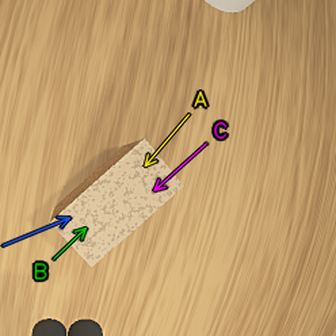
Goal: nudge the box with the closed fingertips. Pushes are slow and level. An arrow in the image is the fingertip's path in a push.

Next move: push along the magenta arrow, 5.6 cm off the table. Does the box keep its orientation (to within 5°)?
No.
